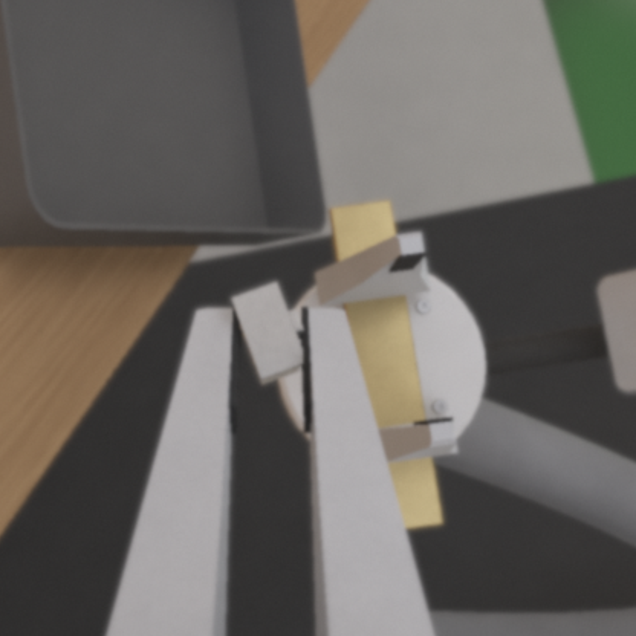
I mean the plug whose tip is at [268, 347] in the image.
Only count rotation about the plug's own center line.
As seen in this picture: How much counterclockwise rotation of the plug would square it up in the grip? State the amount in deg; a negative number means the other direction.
-20
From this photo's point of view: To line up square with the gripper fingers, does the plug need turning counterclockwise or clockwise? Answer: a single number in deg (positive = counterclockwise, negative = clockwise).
-20
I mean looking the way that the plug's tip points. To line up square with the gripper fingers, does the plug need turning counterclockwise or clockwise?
Clockwise
